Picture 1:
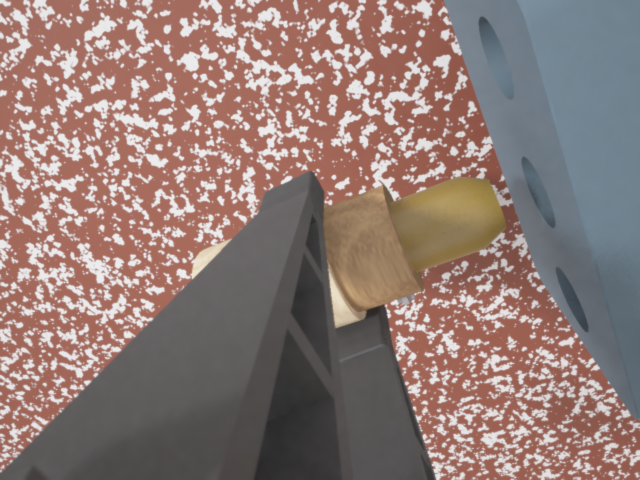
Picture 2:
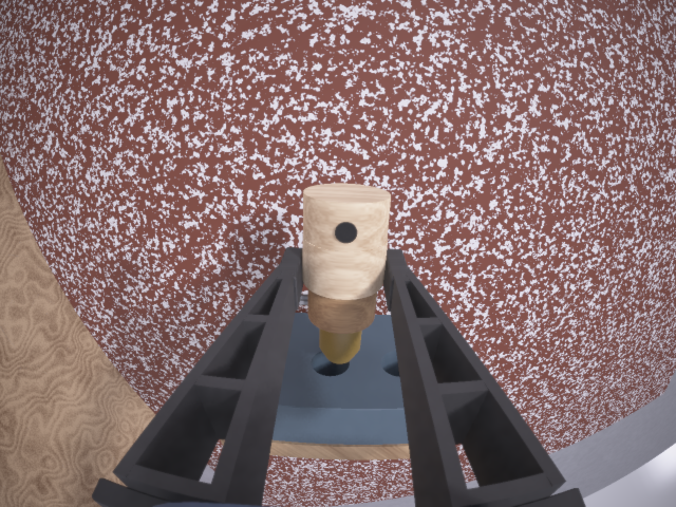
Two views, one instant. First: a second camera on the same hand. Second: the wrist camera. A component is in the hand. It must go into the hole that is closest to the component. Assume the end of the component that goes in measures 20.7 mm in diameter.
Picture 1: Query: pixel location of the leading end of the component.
(496, 203)
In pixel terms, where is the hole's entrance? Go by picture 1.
(537, 192)
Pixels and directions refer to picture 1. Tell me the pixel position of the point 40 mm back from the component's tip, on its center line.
(357, 254)
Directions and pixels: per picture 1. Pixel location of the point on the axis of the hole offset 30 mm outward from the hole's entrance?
(433, 233)
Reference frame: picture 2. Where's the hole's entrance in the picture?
(330, 362)
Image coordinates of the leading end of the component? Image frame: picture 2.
(339, 354)
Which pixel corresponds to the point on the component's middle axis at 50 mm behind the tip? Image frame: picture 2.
(343, 267)
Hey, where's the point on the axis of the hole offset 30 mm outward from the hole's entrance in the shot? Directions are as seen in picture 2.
(330, 319)
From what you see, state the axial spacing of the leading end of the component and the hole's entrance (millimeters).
12 mm
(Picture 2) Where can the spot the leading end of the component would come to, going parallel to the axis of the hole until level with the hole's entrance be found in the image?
(338, 370)
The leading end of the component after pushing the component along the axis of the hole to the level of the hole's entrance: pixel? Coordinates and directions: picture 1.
(541, 185)
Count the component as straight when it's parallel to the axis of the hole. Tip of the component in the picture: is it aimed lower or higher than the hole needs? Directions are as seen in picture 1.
lower
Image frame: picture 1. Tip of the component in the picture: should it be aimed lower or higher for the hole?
higher
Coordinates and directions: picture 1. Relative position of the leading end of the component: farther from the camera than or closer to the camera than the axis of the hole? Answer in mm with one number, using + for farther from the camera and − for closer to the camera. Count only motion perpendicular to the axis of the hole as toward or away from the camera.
-8
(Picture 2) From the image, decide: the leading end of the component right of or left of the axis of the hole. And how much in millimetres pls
right, 5 mm
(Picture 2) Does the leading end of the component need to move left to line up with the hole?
yes
